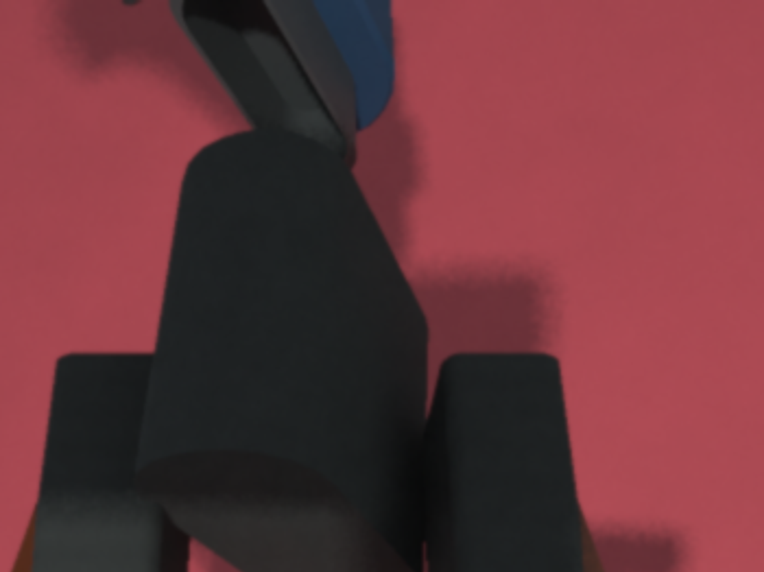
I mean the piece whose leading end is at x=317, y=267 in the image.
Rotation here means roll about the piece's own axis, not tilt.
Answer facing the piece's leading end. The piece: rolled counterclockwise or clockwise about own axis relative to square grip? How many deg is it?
24 deg clockwise

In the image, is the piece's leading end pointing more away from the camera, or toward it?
away
